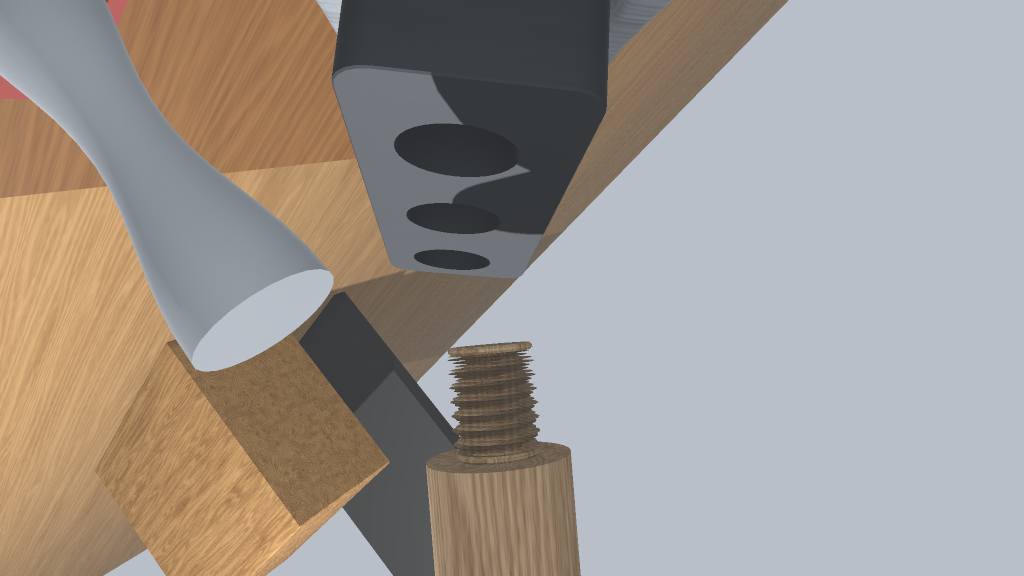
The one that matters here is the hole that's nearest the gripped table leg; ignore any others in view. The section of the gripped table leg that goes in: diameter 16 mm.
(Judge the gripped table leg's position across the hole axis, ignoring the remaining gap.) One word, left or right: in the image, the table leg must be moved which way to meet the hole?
left
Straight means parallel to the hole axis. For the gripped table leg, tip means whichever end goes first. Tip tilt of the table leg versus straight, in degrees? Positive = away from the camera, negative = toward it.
-9°
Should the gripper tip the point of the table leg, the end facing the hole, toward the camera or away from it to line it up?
Away from it
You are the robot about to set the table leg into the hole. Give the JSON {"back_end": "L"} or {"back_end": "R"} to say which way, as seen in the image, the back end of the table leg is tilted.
{"back_end": "R"}
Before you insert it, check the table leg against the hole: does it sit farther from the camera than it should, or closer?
Farther
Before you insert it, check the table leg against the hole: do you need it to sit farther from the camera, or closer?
Closer
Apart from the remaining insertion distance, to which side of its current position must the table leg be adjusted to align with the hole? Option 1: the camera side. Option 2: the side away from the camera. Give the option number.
1
